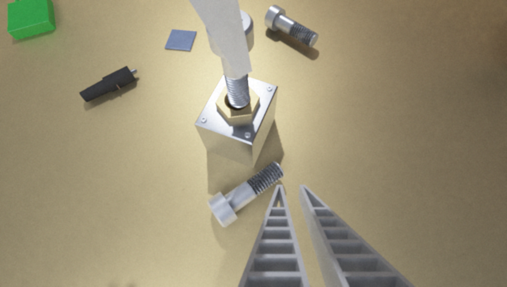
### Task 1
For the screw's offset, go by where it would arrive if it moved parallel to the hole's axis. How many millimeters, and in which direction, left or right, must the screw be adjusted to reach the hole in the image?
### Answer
1.4 mm, left
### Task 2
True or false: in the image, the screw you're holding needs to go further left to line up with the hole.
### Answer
True
